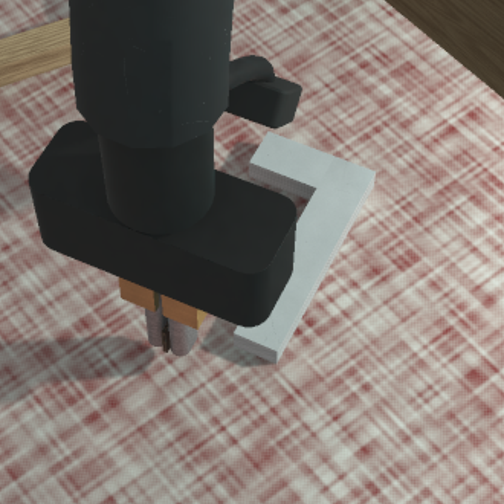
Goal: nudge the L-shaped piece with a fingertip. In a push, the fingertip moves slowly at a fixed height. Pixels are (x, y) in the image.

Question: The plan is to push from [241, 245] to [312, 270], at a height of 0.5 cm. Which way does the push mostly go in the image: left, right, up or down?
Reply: right

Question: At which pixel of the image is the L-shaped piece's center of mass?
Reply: [303, 233]

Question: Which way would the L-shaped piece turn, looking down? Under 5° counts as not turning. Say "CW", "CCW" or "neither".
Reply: CCW
